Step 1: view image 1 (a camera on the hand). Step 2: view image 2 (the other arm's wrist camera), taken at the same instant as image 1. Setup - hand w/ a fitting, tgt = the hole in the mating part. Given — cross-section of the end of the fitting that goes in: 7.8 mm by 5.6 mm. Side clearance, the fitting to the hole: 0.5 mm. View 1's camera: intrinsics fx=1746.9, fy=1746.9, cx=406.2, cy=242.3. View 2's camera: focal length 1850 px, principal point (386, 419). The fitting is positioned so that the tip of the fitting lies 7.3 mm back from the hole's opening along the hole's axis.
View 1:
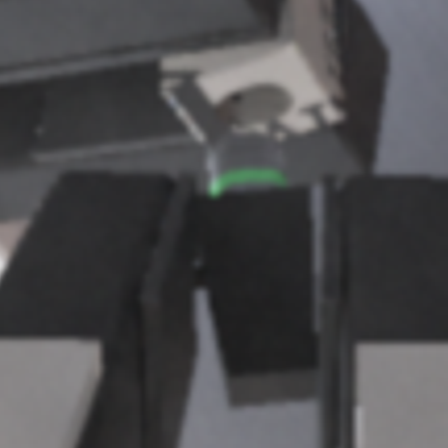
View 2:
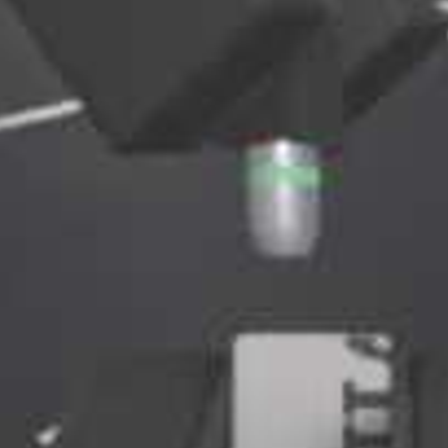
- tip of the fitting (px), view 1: (244, 142)
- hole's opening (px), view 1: (254, 105)
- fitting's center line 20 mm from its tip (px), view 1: (261, 289)
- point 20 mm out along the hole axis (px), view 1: (264, 250)
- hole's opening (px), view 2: (315, 334)
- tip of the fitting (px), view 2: (283, 256)
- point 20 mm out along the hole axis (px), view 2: (314, 117)
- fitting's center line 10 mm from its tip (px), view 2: (282, 148)
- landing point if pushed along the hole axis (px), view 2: (284, 334)
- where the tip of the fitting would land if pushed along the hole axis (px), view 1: (241, 91)
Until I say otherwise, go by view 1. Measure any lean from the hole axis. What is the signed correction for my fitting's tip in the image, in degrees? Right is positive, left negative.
2.5°
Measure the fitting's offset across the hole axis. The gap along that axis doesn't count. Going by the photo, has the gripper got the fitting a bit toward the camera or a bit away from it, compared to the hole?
A bit toward the camera, 2.5 mm.
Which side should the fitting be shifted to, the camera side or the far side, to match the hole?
The far side, 2.5 mm.
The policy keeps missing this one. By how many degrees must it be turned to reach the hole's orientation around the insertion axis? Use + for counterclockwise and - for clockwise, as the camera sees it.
23.6°
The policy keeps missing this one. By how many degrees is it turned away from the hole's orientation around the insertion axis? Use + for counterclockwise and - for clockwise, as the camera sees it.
-23.6°
